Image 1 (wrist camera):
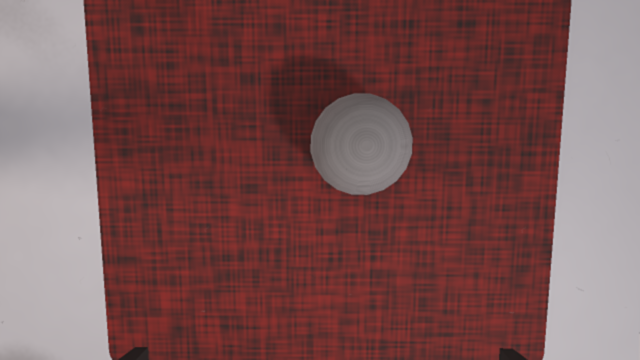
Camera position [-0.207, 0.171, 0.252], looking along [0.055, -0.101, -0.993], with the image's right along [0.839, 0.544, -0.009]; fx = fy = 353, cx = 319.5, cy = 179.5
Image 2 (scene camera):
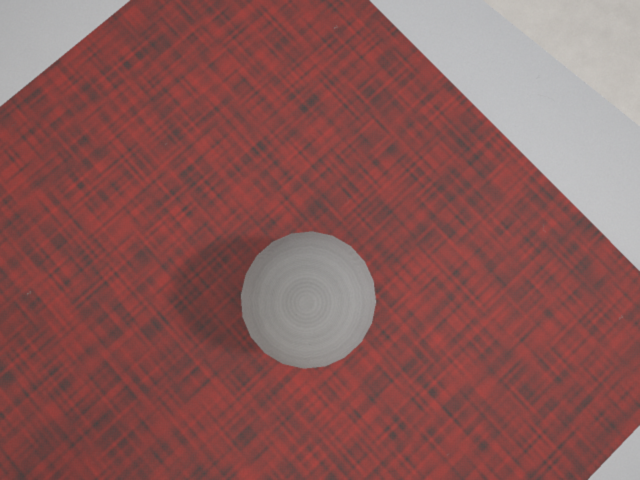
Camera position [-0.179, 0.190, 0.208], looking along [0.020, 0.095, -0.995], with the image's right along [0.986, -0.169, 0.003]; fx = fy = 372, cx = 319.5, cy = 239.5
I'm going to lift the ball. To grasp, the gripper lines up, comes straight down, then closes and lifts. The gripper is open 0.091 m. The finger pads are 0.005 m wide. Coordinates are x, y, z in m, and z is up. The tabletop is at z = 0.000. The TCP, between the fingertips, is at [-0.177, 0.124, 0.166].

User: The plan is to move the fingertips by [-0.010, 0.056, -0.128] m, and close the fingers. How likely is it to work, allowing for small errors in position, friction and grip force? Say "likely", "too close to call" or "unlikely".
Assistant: likely
